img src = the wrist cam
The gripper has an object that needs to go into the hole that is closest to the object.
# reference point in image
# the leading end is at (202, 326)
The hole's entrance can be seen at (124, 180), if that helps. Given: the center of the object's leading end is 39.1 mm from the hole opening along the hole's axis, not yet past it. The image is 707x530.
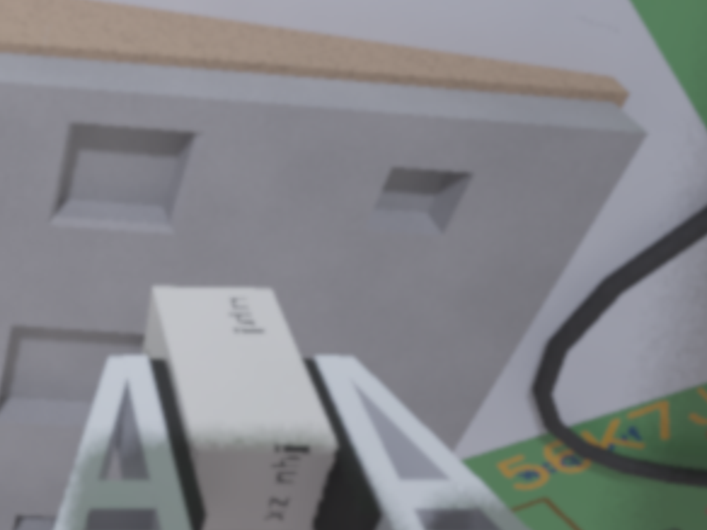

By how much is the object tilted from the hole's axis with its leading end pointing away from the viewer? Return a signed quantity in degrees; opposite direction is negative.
2
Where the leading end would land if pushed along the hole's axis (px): (142, 141)
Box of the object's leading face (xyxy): [144, 287, 264, 363]
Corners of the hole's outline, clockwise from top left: (74, 127), (197, 136), (170, 229), (55, 220)

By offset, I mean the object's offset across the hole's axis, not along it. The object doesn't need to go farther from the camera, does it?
Yes, it does.
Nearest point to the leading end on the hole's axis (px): (177, 369)
